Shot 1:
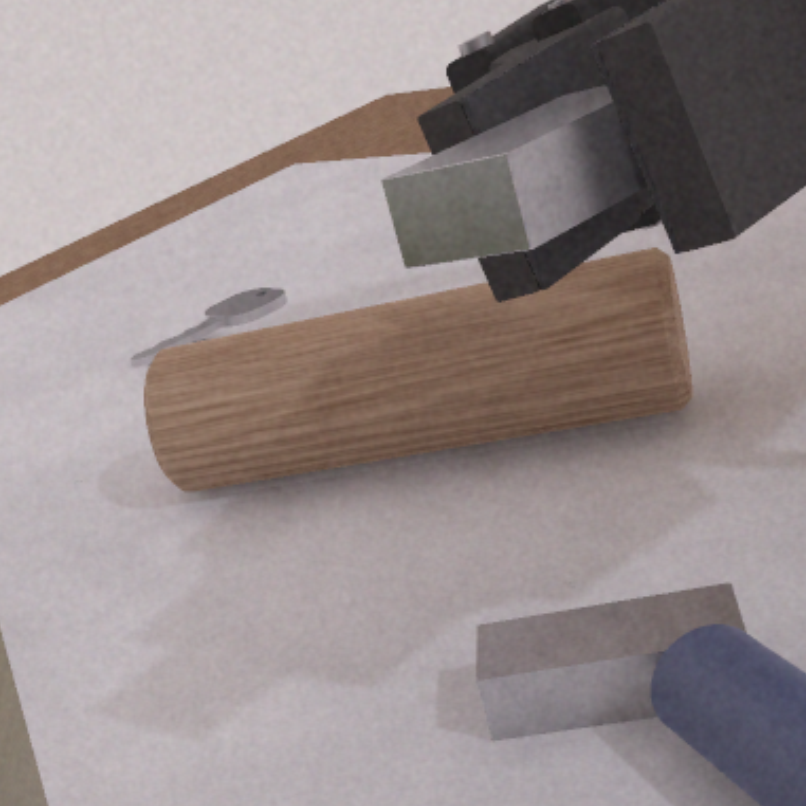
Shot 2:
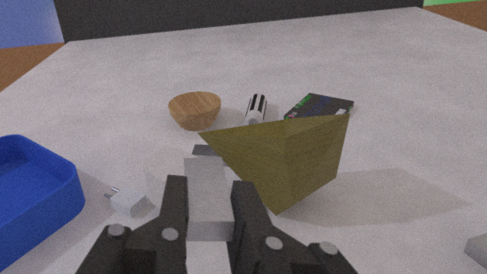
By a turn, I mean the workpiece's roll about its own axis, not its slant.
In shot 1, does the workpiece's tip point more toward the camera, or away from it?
toward

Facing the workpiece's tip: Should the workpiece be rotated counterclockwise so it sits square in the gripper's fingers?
yes

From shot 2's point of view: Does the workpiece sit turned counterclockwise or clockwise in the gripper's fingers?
counterclockwise

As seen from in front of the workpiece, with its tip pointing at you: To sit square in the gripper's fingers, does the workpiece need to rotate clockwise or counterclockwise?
counterclockwise

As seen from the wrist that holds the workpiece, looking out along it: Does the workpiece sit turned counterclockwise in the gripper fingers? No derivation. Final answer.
yes
